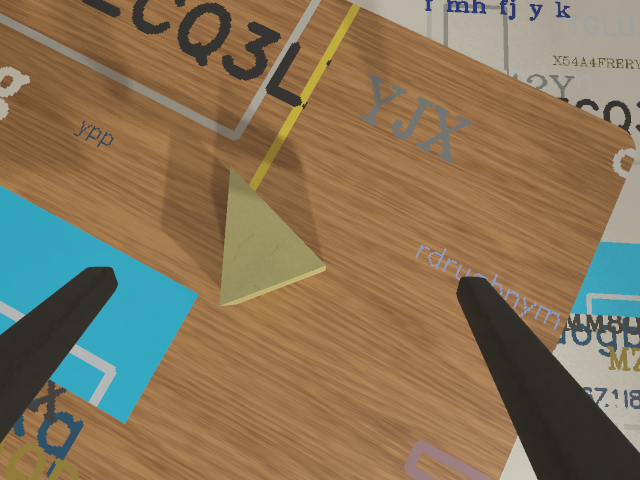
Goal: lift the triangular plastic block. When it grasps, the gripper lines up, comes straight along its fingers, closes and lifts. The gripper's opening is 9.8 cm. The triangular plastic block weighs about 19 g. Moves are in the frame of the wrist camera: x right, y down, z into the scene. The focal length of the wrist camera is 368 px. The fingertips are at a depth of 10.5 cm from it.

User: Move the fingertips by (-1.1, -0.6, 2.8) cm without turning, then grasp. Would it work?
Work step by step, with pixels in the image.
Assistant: Open fingertips: (129, 252) and (398, 260)
Their height above the table: 1.6 cm
Way in: clear.
The fingers overlap it by 1.5 cm from their tips.
Width at the pads: 3.4 cm
Once gripped, the pads press on it head-on.
Weight: about 19 g
Center of mass: (264, 249)
The pads can hold that.
Answer: Yes

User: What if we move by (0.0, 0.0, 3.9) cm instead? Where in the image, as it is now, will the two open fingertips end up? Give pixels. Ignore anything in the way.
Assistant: (171, 266) and (420, 273)

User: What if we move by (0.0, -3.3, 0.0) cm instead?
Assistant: (115, 162) and (458, 171)
